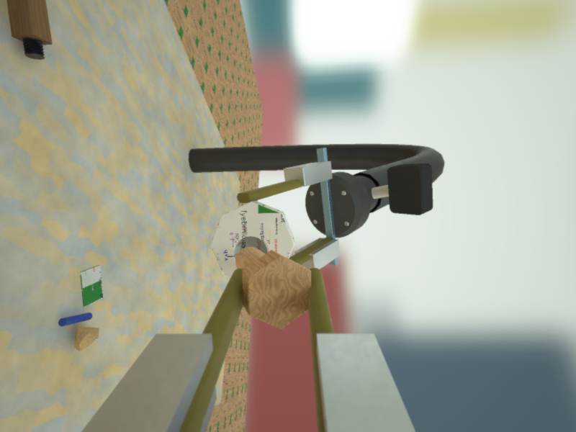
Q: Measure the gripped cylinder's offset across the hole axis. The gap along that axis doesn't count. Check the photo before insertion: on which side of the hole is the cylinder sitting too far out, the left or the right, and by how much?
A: The right, 2.7 mm
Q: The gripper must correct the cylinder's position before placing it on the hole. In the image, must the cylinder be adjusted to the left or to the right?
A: To the left
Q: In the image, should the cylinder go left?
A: Yes
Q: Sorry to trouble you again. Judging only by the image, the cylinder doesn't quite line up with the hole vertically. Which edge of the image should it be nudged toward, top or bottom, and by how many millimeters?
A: Top, 1.5 mm
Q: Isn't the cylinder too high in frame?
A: No
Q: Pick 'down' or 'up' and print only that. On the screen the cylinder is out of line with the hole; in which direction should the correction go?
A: up
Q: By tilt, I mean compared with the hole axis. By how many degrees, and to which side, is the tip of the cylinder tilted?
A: 19° to the left
